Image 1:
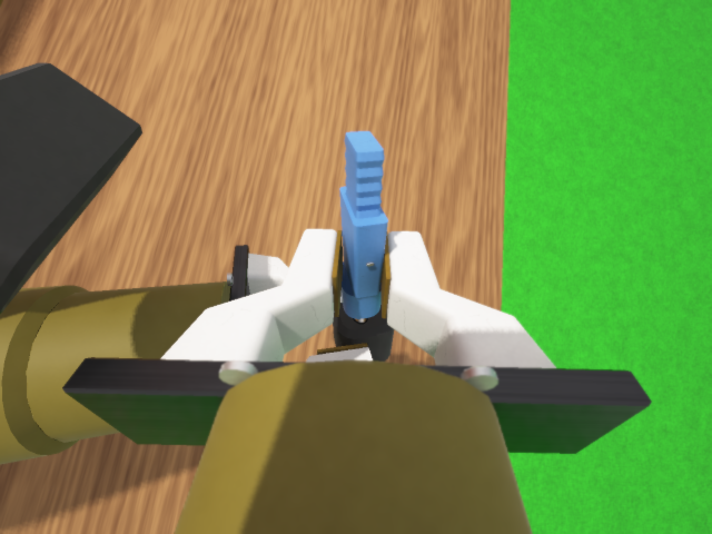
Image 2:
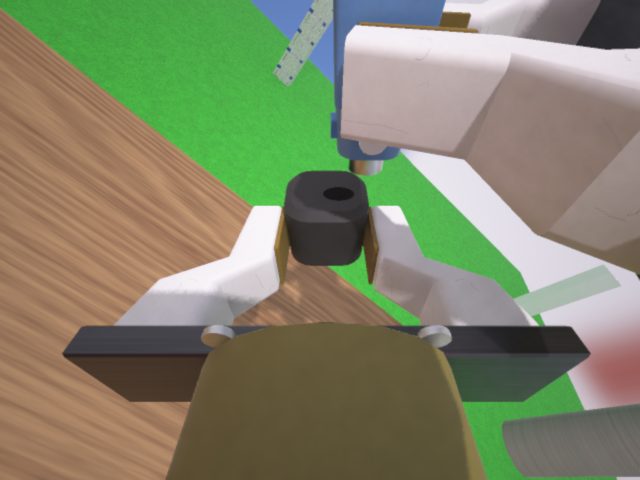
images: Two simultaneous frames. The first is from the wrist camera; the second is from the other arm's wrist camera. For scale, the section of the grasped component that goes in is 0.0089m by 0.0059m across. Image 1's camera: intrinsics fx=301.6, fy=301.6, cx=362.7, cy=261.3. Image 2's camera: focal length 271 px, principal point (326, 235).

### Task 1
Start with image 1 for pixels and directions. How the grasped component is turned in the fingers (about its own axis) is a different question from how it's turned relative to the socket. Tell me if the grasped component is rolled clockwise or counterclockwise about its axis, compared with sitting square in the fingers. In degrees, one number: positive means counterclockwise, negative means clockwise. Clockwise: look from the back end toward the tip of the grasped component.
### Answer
15

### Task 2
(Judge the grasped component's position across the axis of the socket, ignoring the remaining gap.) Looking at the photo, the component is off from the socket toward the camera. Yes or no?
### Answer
Yes

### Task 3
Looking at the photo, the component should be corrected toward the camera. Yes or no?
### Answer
No
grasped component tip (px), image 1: (359, 312)
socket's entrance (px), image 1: (359, 314)
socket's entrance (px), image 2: (338, 193)
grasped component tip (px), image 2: (364, 169)
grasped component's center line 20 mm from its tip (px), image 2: (375, 88)
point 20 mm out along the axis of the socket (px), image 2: (341, 129)
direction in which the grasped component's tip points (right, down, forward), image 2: [0.00, 0.66, 0.75]
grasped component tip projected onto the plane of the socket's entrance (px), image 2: (361, 197)
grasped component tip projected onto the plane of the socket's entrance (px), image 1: (359, 329)
